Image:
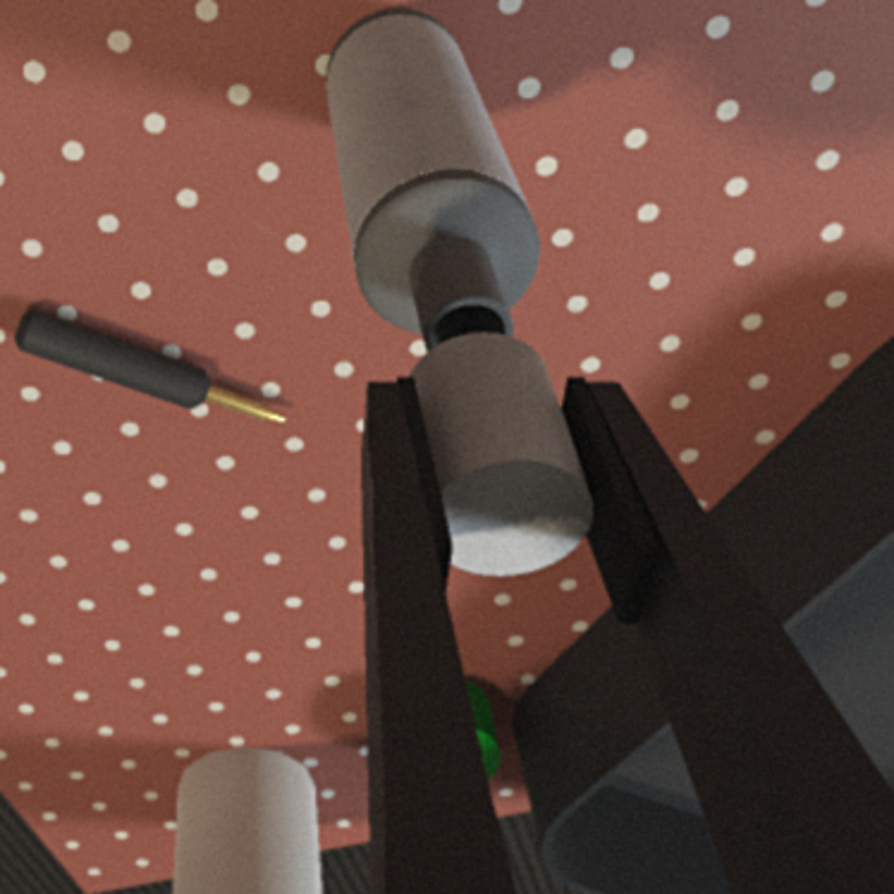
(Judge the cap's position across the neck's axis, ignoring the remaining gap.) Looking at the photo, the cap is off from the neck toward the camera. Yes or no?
No
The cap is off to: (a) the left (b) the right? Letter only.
a
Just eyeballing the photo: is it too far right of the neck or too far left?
It's too far left.
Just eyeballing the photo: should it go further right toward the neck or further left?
It should go further right.
